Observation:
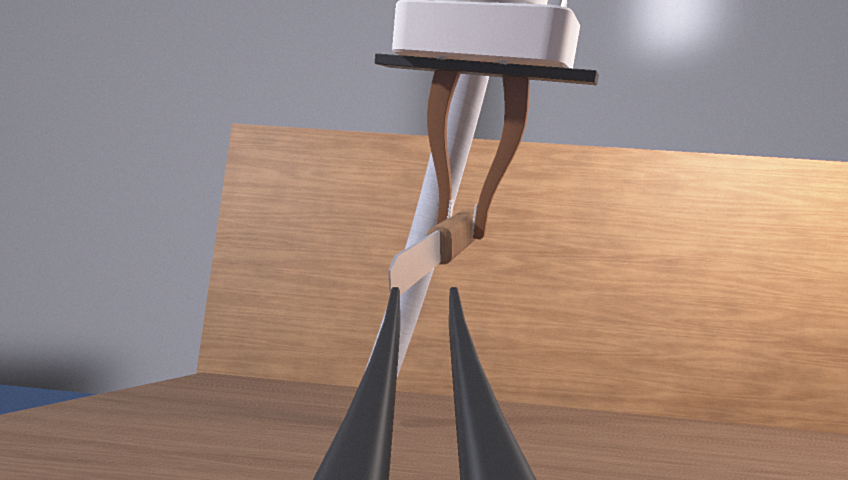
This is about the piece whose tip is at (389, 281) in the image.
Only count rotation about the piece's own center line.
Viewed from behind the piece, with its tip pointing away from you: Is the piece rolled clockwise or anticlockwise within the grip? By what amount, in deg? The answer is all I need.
Clockwise, 9°

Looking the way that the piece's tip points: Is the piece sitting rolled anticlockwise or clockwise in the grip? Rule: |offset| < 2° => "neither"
Clockwise

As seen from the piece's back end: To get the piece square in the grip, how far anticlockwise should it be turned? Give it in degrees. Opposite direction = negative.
9

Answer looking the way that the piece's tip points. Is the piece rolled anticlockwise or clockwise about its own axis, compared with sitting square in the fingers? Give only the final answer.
Clockwise
